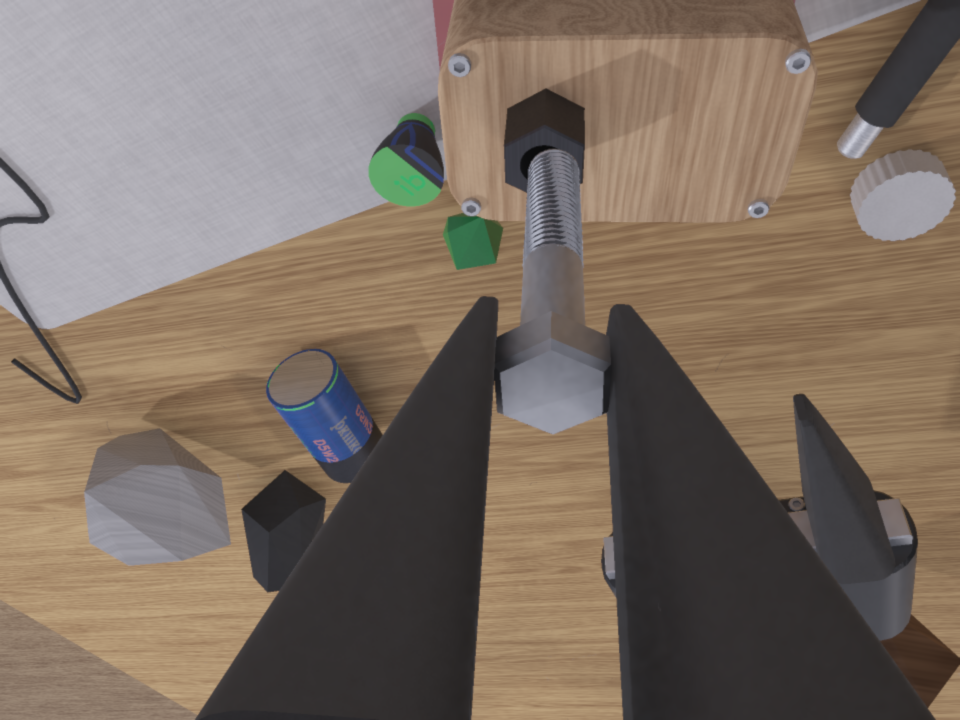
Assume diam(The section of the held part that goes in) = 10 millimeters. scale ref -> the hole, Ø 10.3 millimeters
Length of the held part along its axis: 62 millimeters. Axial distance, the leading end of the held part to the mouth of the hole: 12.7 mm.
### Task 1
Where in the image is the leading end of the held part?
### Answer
(553, 171)
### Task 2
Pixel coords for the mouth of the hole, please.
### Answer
(543, 165)
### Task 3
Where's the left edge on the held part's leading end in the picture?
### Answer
(528, 171)
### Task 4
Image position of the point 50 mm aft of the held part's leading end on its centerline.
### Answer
(552, 336)
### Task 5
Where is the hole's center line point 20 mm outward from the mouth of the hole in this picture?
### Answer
(541, 228)
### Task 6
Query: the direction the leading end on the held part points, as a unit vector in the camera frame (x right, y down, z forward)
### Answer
[0.07, -0.66, 0.75]
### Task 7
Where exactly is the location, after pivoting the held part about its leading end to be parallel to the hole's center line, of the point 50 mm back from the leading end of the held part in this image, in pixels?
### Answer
(547, 372)
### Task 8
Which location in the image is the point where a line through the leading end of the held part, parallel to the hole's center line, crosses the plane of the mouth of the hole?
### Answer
(554, 133)
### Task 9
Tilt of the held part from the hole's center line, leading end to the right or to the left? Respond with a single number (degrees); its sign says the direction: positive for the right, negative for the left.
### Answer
-0.5
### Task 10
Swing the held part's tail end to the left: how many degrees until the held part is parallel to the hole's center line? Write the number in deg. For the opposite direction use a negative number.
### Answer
0.5
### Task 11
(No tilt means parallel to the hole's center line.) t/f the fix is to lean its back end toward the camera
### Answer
false
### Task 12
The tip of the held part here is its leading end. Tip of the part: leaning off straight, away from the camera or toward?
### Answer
Away
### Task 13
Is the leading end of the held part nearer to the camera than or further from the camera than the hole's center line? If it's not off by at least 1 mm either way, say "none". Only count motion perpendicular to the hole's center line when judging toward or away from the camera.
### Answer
Nearer
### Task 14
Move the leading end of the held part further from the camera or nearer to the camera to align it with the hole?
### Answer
Further
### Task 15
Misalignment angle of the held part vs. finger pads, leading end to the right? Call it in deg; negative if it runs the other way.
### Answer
0.8
